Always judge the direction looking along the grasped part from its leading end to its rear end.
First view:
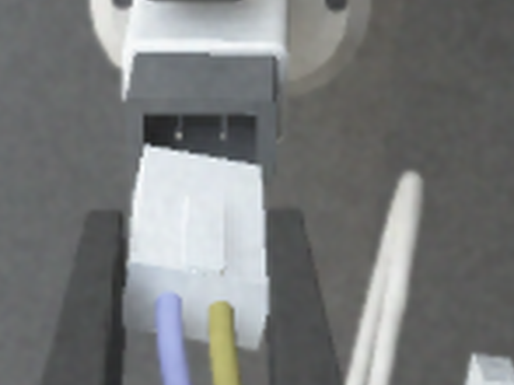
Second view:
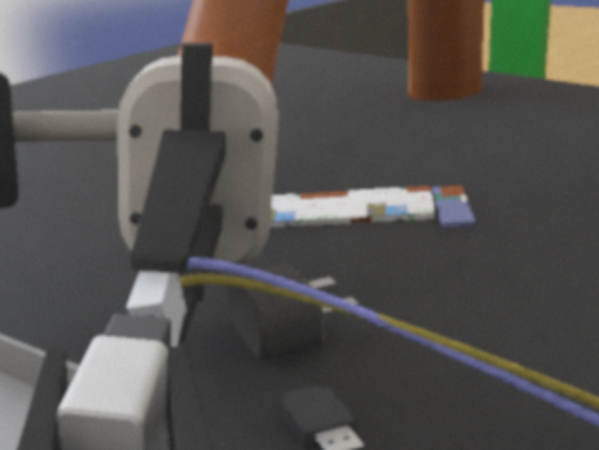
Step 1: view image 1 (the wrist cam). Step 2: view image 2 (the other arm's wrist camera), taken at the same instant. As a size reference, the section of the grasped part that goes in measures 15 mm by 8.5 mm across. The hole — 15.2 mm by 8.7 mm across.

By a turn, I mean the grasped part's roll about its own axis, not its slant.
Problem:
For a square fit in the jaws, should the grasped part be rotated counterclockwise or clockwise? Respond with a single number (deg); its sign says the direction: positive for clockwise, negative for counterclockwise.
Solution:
13

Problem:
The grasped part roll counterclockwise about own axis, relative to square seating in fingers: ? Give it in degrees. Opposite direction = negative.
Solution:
13
